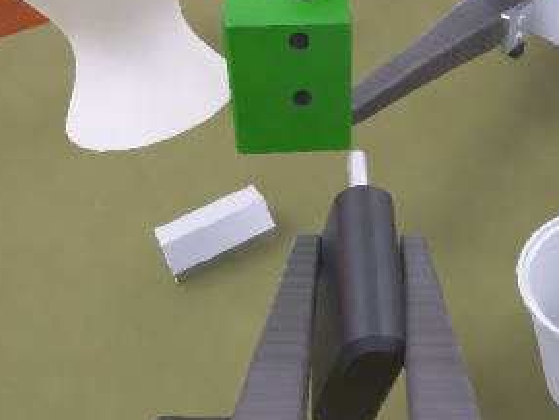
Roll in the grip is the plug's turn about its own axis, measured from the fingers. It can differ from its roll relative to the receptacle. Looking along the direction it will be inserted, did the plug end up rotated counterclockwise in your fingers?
No
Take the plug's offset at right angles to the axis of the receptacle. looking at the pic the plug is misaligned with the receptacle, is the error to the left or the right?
to the right
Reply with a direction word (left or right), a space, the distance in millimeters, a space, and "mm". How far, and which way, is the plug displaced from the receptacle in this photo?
right 11 mm
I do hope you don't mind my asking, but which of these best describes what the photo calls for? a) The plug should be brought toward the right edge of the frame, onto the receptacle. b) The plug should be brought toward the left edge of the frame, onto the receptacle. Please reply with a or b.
b
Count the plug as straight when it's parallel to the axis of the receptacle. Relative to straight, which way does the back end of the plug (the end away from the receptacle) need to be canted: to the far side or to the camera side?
Camera side
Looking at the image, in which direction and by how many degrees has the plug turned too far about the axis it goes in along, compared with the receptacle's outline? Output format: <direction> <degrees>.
clockwise 14
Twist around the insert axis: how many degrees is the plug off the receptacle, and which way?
14°, clockwise
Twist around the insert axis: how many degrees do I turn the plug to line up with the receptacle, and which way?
14°, counterclockwise
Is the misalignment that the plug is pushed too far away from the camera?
Yes
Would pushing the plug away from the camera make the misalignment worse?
Yes
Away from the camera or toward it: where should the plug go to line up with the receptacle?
Toward it
